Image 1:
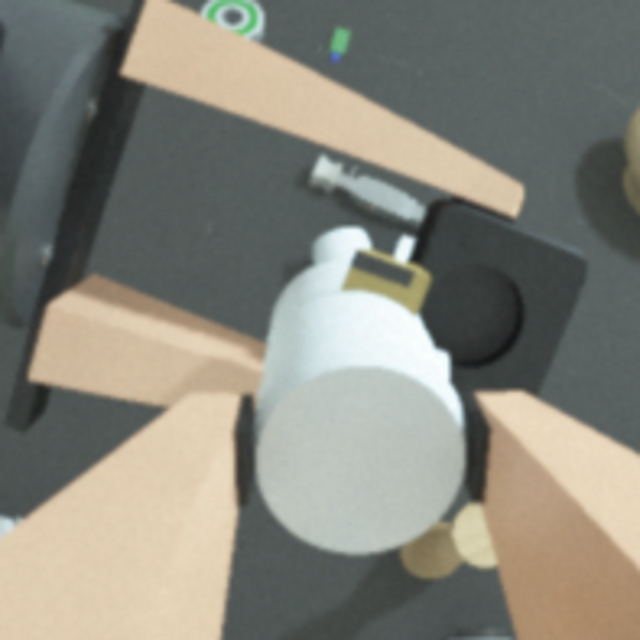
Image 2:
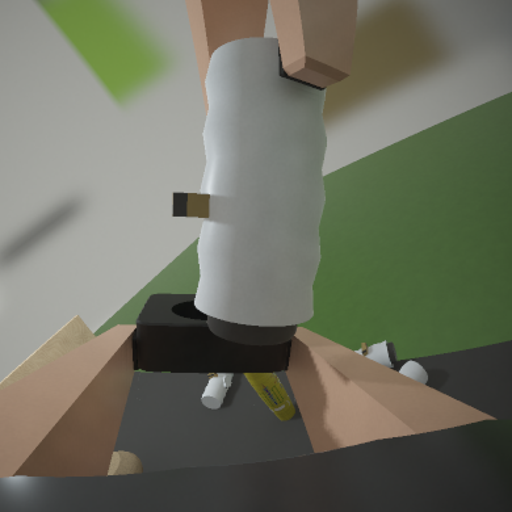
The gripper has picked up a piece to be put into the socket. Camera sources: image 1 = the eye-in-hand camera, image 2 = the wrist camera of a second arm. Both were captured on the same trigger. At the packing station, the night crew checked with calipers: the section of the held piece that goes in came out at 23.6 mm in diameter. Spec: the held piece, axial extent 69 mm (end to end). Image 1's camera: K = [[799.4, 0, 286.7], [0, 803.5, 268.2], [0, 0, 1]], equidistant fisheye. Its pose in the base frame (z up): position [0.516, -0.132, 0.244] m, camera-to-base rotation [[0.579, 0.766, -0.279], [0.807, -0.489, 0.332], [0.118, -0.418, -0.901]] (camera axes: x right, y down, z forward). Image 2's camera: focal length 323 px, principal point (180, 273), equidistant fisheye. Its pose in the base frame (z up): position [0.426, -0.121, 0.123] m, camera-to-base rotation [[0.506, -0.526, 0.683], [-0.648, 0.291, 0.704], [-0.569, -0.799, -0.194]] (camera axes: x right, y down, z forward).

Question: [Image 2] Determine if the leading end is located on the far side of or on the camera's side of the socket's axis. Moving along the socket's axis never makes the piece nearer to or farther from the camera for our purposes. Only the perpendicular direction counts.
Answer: Camera's side

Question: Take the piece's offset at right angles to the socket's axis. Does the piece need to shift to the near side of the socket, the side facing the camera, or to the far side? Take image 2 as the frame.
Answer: far

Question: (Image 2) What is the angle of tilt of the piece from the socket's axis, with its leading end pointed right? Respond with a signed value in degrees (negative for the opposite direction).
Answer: -2

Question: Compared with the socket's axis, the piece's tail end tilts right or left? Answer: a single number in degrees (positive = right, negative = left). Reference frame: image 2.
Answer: 2

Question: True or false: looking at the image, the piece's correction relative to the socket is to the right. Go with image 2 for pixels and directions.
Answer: False

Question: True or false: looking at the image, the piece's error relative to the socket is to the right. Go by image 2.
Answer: True

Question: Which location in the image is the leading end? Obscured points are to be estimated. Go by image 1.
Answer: (342, 324)

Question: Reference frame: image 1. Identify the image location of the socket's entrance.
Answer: (473, 317)

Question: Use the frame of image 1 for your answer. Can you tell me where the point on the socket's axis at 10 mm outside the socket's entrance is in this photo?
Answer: (484, 328)

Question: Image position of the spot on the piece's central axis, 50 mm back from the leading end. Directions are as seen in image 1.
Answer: (354, 410)

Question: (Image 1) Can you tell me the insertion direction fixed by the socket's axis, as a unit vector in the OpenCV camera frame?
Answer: [0.01, -0.17, 0.99]

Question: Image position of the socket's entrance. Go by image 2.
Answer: (206, 309)

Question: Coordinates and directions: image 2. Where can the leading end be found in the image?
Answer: (251, 328)

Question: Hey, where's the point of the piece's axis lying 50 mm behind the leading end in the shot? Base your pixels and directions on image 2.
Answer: (265, 132)

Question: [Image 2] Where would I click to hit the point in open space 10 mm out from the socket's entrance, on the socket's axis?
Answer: (207, 280)

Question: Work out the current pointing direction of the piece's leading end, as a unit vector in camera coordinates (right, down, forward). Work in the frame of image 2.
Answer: [-0.05, 0.98, 0.19]

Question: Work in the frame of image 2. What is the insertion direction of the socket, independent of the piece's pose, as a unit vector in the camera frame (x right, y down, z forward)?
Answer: [-0.01, 0.98, 0.18]

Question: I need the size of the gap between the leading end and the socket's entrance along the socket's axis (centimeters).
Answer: 0.30 cm

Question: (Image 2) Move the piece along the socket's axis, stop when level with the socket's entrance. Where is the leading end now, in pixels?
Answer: (250, 339)

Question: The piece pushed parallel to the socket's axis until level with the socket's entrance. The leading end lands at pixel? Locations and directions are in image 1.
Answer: (342, 321)
